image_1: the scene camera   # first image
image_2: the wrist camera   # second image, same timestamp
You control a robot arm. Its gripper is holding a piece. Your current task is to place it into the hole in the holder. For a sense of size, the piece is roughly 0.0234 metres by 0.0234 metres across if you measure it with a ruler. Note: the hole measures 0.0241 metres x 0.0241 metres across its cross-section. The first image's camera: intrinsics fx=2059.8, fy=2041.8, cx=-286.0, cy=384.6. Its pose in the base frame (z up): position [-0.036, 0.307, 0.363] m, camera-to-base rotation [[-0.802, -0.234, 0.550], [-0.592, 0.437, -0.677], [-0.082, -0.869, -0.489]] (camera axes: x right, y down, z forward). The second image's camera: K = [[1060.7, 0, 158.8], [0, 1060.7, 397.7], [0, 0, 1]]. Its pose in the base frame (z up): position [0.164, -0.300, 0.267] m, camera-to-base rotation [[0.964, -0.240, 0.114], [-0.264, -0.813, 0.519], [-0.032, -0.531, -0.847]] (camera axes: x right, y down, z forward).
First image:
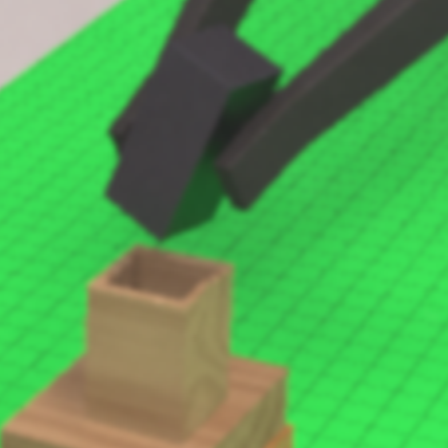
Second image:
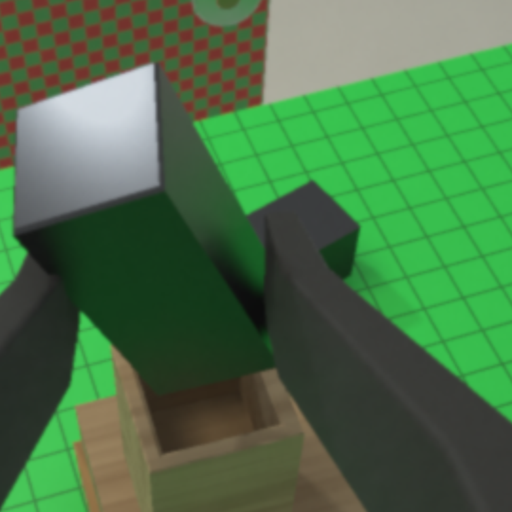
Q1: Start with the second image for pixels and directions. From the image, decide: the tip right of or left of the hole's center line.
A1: right

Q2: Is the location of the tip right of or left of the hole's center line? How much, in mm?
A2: right, 1.9 mm
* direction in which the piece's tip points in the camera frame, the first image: [-0.21, 0.72, 0.67]
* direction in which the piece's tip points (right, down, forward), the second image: [0.38, 0.42, 0.82]
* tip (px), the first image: [156, 209]
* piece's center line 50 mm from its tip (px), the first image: [220, 68]

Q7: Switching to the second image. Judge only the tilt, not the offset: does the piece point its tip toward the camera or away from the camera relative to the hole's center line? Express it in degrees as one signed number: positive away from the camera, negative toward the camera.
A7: 6

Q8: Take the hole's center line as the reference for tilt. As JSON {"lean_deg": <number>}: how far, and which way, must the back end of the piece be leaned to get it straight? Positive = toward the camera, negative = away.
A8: {"lean_deg": -6}

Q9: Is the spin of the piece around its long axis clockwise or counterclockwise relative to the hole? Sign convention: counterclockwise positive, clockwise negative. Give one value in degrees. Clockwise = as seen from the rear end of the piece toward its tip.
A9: -14

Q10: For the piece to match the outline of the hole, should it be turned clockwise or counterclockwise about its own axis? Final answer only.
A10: counterclockwise
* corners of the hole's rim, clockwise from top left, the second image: [131, 354], [243, 326], [280, 422], [162, 452]
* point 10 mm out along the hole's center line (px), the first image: [161, 243]

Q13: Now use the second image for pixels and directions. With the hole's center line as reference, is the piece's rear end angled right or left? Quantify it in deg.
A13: left, 21°
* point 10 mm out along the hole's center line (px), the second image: [204, 359]
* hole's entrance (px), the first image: [160, 274]
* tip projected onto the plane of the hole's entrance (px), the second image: [214, 386]
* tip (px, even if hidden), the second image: [215, 327]
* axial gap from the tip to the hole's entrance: 20.2 mm
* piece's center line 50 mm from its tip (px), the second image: [98, 165]
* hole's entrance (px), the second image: [204, 387]

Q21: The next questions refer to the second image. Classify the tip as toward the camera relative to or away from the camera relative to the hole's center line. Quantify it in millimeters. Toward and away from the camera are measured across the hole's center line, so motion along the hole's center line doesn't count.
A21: away, 0.2 mm
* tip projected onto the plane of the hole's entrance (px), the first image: [154, 272]
